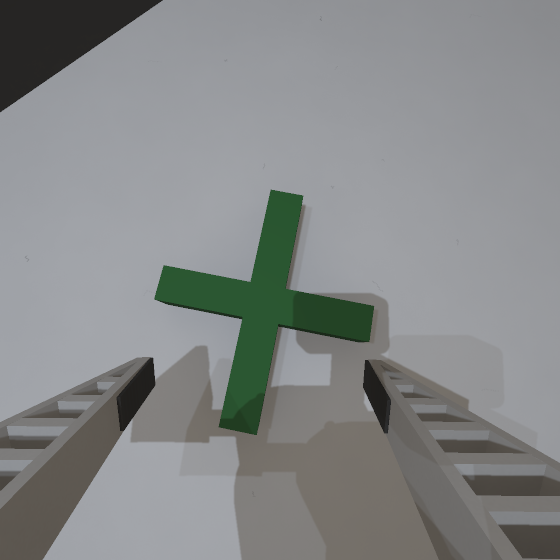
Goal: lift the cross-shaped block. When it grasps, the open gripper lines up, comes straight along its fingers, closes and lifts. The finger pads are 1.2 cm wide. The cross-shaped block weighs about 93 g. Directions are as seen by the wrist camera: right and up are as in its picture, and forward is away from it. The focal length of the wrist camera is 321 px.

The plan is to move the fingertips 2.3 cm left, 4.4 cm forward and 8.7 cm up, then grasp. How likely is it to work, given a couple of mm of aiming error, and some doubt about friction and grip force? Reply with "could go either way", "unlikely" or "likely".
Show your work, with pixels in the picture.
Open fingertips: [142, 181] and [297, 183]
Their height above the table: 4.4 cm
Way in: clear.
Between the pads: nothing. They close 2.2 cm short of it.
Answer: unlikely

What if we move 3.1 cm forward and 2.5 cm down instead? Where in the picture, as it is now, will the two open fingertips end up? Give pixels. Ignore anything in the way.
[179, 405] and [347, 406]
